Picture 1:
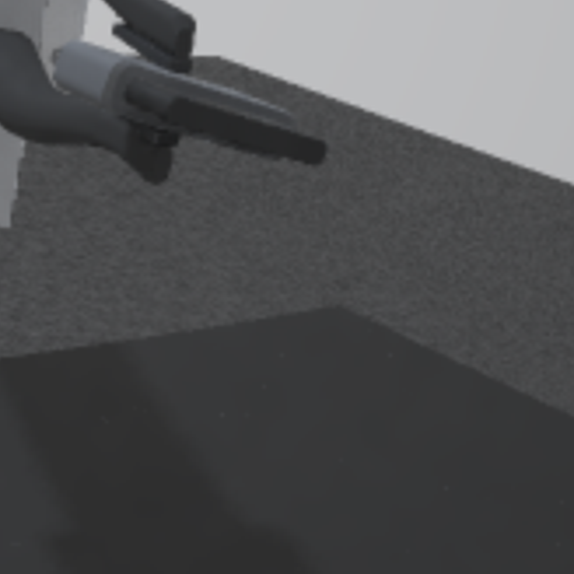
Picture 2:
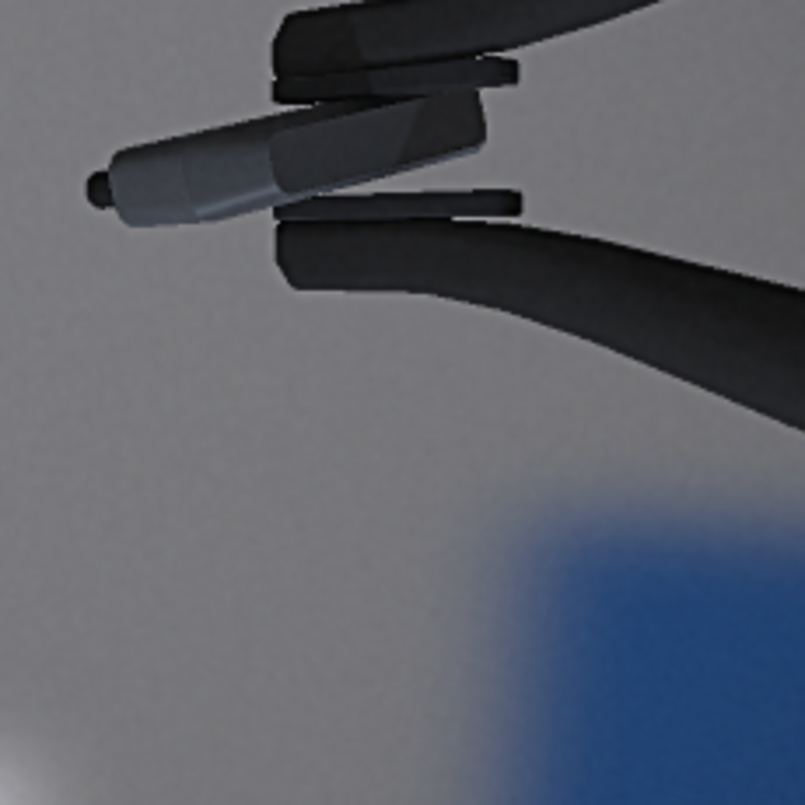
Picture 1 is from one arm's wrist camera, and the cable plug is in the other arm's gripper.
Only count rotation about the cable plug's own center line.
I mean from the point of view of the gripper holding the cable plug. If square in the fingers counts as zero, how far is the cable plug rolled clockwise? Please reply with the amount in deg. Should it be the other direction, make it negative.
-13
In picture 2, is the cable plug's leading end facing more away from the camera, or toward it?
away
